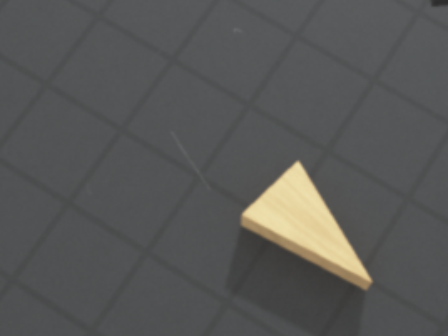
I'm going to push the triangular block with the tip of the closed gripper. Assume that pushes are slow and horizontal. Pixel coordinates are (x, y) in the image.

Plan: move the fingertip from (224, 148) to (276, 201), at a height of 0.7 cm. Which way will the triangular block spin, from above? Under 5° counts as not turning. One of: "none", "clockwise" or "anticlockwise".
none
